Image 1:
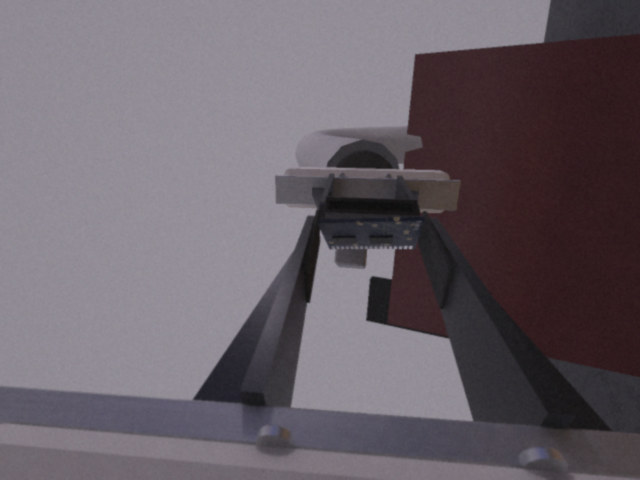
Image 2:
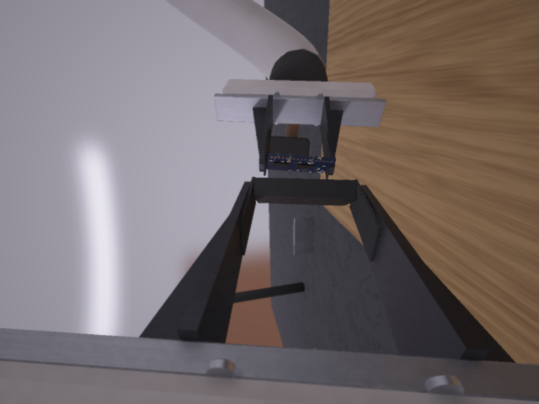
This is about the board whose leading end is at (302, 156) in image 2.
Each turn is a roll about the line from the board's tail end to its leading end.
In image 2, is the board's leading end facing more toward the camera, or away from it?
toward
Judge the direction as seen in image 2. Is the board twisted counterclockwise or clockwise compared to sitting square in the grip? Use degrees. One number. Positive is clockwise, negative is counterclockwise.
0
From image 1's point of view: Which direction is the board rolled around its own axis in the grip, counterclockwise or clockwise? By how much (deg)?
0°
